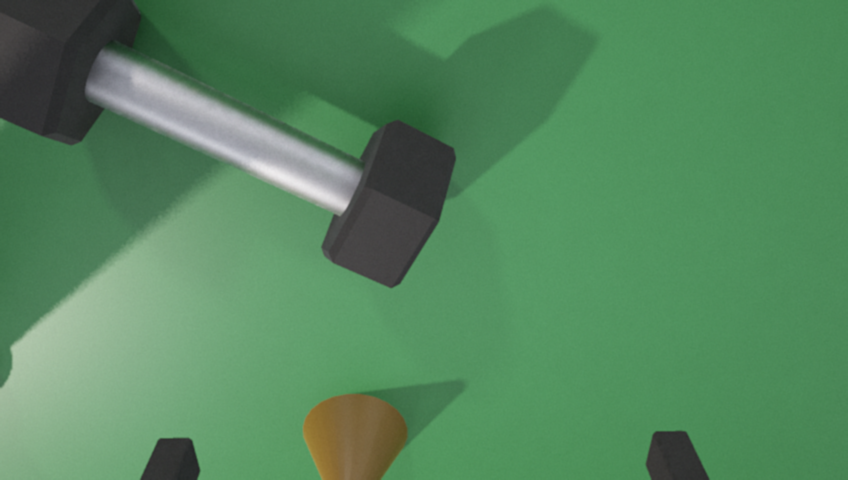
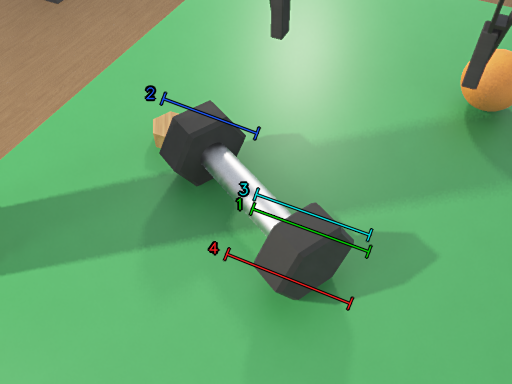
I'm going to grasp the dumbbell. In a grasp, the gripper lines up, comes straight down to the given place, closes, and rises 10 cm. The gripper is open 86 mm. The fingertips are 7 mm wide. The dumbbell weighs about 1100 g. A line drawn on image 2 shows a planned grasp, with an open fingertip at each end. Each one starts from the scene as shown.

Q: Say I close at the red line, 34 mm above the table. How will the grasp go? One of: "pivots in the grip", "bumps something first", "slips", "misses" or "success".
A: slips

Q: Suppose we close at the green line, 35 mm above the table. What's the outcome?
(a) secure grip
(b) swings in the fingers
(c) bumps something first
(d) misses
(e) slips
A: c
